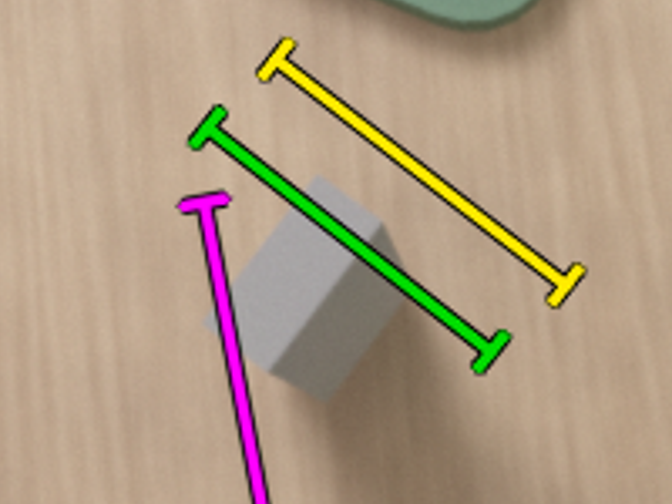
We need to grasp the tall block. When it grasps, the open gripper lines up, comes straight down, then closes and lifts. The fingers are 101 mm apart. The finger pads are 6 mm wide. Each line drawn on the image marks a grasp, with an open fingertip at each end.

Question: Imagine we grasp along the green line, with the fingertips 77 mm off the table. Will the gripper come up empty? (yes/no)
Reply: no
